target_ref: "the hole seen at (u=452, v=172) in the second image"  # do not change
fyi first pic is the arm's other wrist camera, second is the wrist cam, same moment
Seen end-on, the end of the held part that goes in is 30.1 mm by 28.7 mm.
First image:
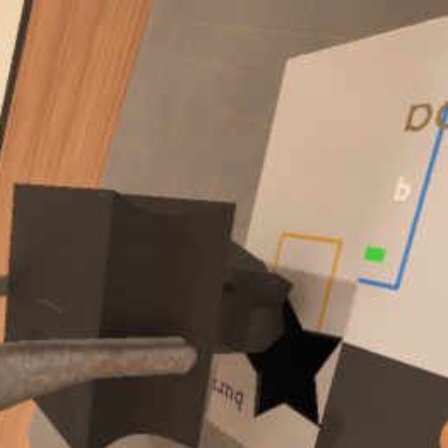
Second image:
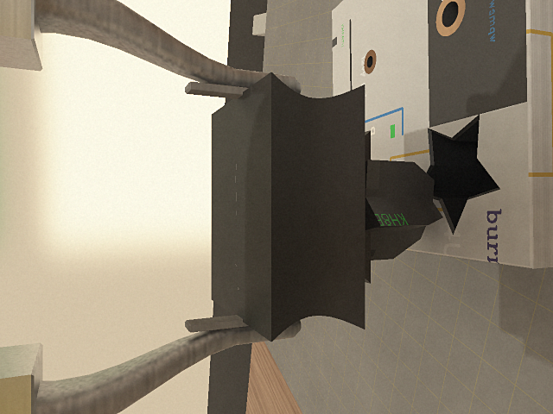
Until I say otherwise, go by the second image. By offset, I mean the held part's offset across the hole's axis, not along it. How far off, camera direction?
12.9 mm too far from the camera.
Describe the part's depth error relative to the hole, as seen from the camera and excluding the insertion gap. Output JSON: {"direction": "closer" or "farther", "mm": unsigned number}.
{"direction": "farther", "mm": 12.9}
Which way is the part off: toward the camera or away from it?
Away from the camera, 12.9 mm.
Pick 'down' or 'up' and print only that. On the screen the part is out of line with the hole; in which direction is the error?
down
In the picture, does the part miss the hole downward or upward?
It misses downward in the picture.
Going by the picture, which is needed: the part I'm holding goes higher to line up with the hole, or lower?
higher
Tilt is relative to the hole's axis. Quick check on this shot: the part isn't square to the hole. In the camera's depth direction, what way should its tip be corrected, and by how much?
Toward the camera, 5°
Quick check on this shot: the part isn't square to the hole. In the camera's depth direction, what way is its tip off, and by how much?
Away from the camera, 5°
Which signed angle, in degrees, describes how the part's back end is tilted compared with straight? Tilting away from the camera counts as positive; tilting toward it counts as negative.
-5°
